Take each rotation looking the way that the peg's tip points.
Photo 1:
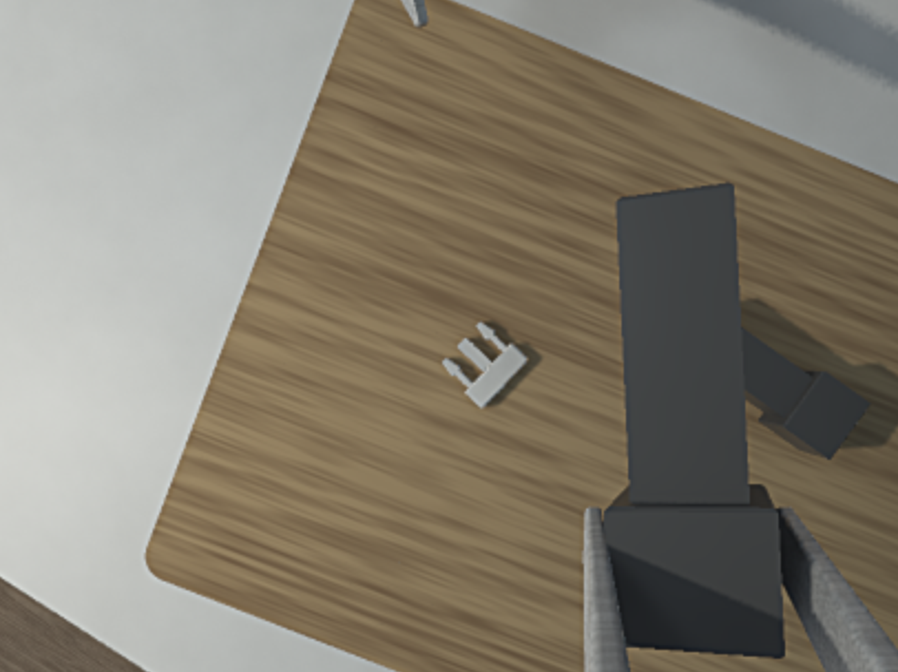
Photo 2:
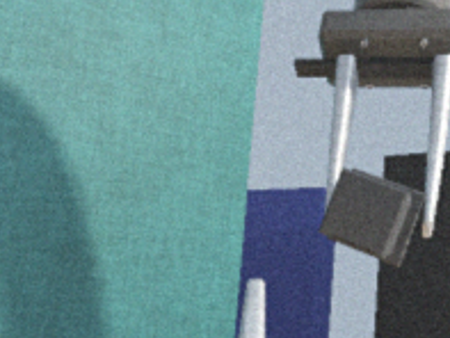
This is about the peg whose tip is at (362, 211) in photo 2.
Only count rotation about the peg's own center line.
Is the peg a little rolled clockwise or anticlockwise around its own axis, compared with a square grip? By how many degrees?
Anticlockwise, 17°
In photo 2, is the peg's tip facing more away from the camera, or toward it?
Toward
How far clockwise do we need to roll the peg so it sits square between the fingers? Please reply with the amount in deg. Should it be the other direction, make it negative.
17
